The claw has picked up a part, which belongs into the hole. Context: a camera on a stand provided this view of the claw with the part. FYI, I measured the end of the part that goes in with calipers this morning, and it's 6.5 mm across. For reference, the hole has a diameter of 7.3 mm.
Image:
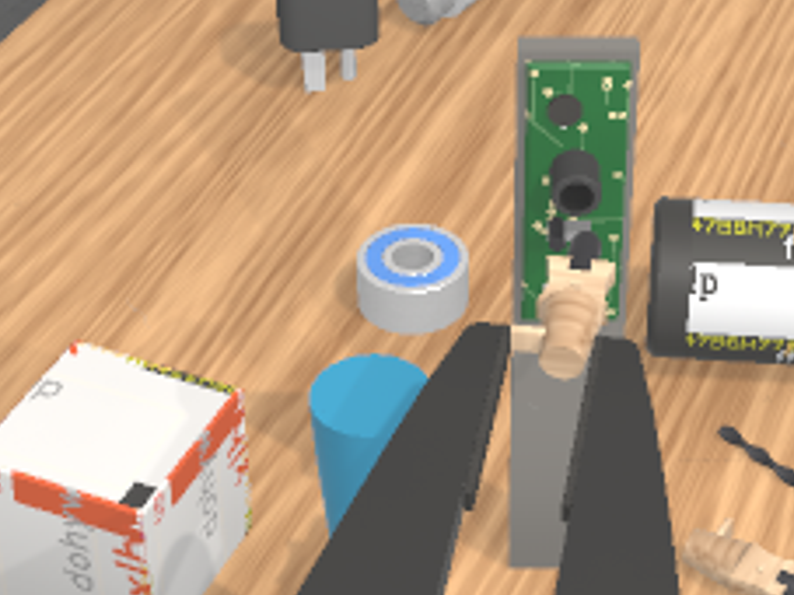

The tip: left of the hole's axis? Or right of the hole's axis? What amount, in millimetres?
Right, 2 mm
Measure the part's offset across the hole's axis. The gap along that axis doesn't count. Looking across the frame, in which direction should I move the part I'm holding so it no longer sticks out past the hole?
To the left.
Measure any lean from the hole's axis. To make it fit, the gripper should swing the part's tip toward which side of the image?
Left
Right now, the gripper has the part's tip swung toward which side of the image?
Right
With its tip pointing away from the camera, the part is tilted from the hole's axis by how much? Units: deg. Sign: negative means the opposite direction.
-3
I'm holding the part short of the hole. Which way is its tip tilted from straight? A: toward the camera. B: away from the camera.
A
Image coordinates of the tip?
(587, 238)
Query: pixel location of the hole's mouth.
(576, 197)
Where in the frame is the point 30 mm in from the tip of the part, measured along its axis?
(565, 344)
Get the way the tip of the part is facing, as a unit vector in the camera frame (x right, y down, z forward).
[0.12, -0.61, 0.78]
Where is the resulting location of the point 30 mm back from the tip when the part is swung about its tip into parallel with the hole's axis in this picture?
(595, 337)
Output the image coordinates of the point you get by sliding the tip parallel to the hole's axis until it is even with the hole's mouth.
(584, 198)
